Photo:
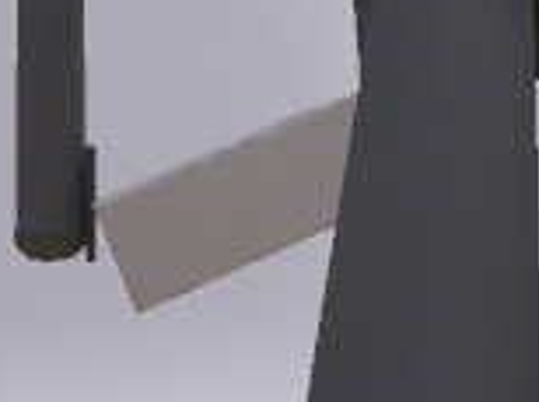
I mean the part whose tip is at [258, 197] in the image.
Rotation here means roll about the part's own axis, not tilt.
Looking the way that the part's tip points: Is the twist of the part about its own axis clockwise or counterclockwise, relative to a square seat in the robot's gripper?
clockwise
